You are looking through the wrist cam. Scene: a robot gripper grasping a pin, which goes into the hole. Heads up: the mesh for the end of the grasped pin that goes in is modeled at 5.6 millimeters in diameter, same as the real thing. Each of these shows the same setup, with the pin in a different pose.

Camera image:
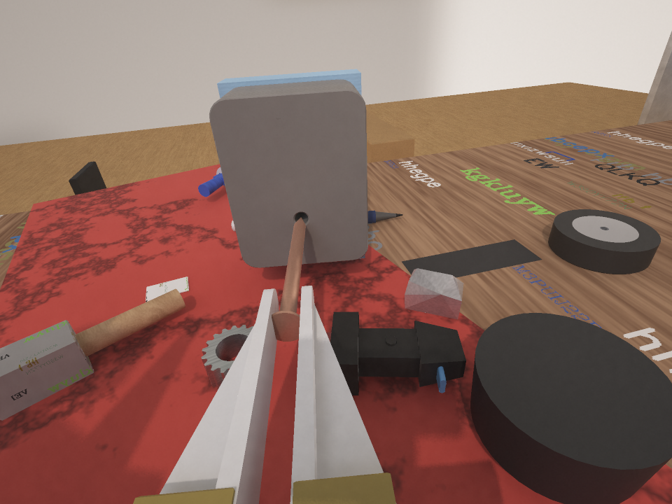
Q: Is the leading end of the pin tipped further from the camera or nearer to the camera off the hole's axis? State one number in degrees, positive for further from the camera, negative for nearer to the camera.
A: -1
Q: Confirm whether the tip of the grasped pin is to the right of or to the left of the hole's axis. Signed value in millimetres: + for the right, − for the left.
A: -0.3

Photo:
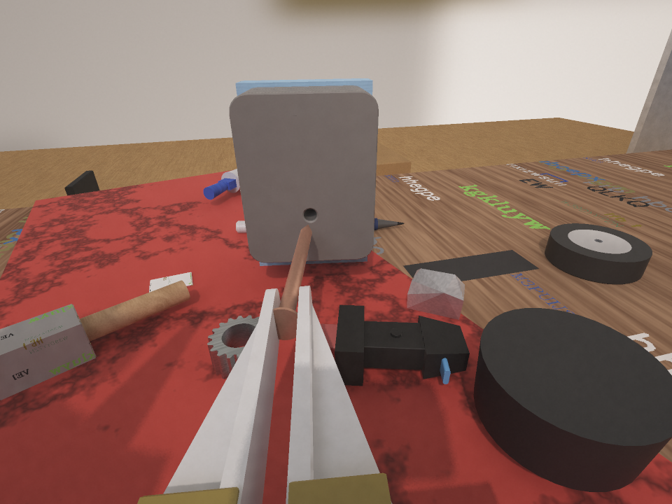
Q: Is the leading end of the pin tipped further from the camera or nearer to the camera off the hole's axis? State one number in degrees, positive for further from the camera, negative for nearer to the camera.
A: 0
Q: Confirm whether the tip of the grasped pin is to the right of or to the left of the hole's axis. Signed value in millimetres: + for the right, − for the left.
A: -1.1

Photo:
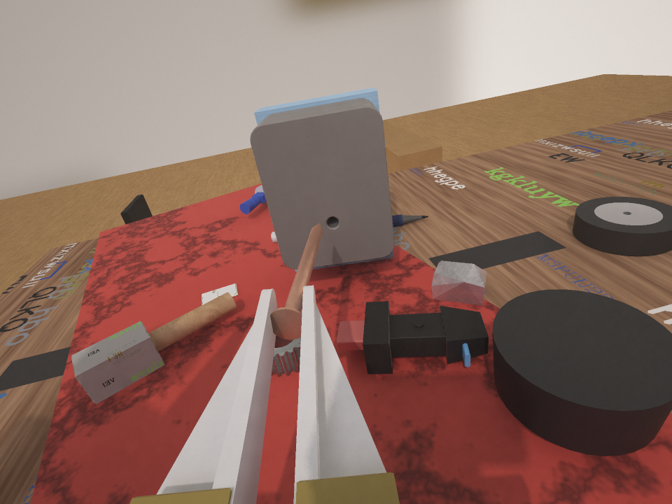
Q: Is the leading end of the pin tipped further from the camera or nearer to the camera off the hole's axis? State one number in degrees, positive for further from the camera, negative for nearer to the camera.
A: 0
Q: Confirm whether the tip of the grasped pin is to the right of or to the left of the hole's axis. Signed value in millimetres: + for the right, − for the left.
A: -7.1

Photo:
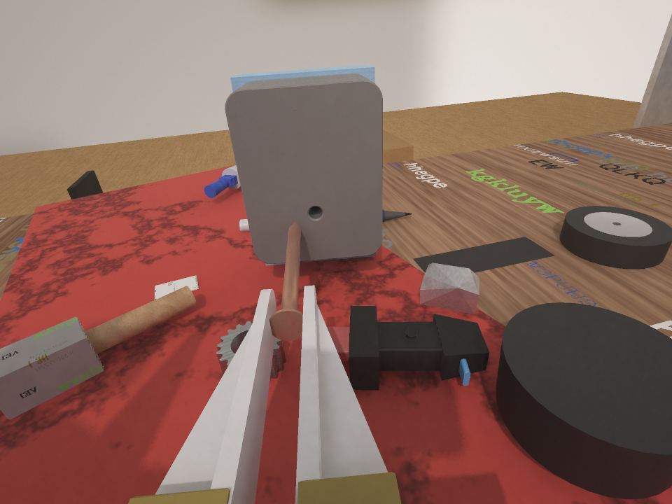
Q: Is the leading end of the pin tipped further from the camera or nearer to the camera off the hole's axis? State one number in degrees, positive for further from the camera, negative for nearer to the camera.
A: 0
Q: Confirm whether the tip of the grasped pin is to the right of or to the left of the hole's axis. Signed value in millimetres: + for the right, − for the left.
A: -10.0

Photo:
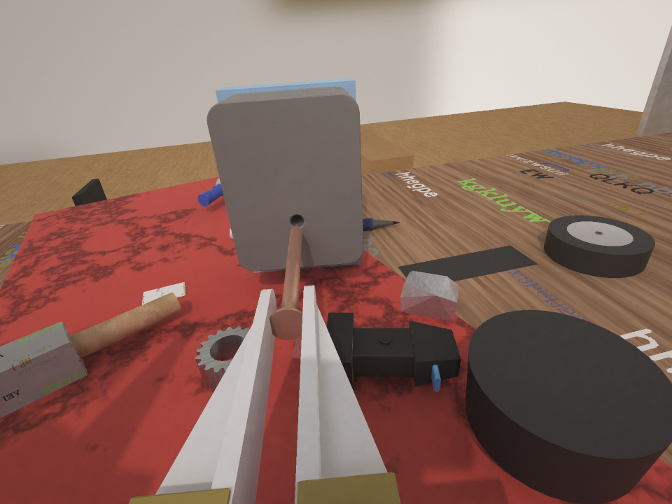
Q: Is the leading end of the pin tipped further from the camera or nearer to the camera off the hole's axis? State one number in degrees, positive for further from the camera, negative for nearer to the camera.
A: 0
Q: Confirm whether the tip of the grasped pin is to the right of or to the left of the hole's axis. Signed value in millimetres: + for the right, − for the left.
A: 0.0

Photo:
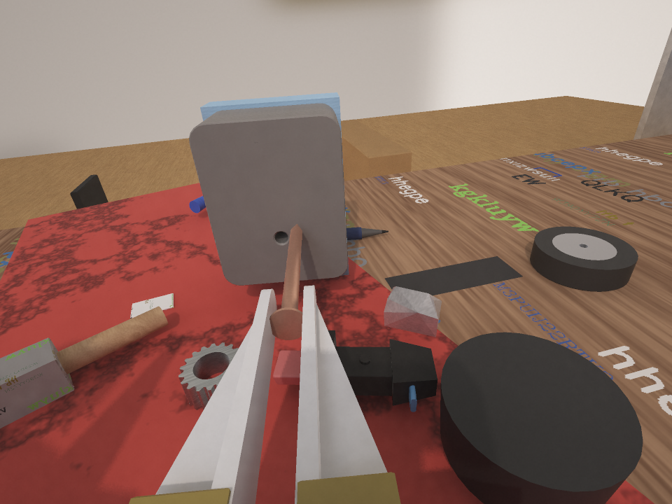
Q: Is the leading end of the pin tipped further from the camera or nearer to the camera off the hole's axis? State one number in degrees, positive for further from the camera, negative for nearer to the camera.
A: 1
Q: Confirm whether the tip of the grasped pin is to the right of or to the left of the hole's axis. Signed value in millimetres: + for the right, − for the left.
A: 6.8
